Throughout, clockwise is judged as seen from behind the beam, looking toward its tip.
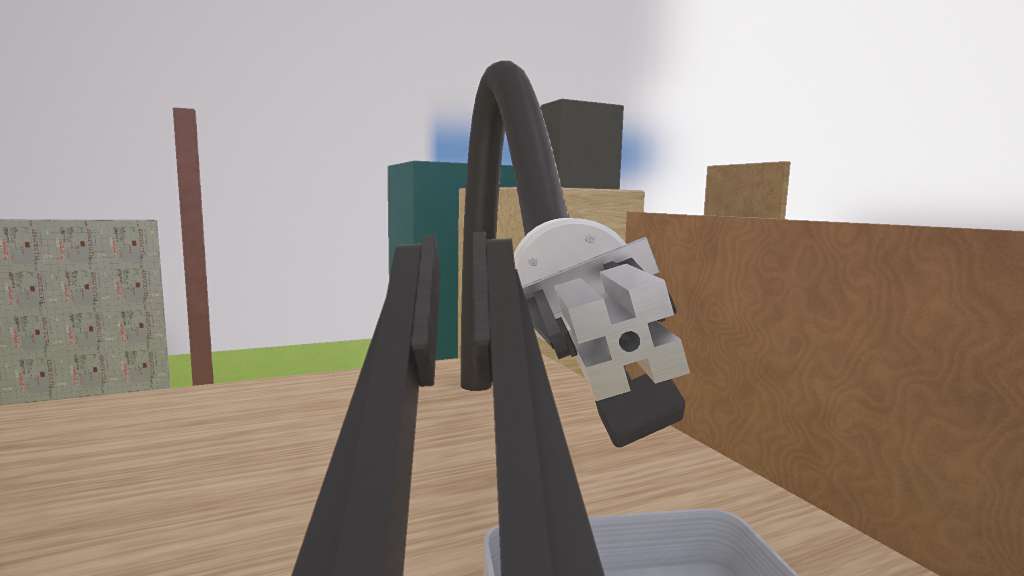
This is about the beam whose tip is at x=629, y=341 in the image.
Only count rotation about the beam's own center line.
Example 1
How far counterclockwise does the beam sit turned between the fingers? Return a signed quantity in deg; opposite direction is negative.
+5

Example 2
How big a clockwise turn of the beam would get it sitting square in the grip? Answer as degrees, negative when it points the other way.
+5
